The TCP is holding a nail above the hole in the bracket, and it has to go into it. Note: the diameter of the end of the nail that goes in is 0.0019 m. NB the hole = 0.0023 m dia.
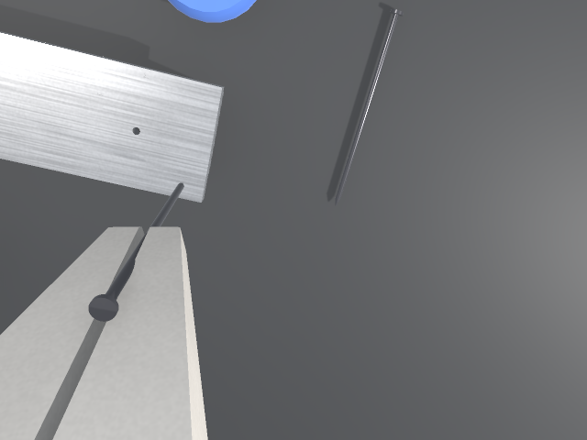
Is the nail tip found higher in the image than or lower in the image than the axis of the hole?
Lower
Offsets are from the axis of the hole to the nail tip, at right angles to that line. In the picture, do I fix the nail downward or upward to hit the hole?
Fix it upward in the picture.
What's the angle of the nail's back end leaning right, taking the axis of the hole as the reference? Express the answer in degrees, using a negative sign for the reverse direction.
2.2
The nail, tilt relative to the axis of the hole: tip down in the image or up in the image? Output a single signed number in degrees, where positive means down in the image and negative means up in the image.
-0.5
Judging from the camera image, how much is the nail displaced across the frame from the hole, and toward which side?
14.9 mm toward the right
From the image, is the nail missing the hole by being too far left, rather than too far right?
No
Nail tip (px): (182, 183)
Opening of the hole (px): (136, 131)
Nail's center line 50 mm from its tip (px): (138, 253)
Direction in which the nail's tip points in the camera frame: [-0.06, -0.35, 0.93]
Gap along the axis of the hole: 8.9 mm
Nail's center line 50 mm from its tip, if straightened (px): (127, 251)
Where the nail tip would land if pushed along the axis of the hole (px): (188, 175)
